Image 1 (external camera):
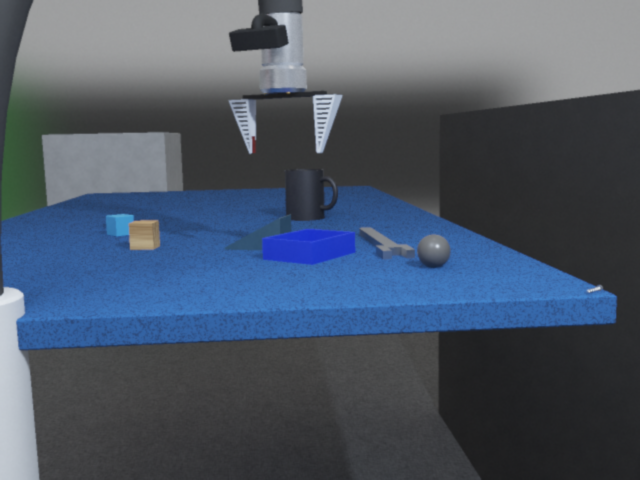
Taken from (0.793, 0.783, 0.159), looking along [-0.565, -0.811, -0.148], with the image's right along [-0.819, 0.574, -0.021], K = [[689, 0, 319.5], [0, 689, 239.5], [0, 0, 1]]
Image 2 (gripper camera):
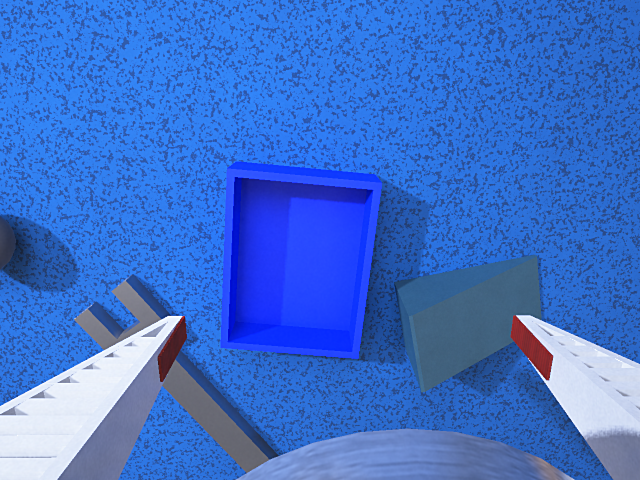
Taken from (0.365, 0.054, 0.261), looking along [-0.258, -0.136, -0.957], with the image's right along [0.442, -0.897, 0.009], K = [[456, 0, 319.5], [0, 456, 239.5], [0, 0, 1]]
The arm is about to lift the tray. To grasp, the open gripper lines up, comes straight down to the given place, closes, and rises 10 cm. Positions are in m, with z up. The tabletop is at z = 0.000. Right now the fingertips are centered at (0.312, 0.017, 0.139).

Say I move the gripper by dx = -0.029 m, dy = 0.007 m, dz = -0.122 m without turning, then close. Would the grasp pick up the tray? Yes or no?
Yes

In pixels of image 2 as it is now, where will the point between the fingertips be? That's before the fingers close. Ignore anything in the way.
(299, 261)

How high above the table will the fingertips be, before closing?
0.016 m
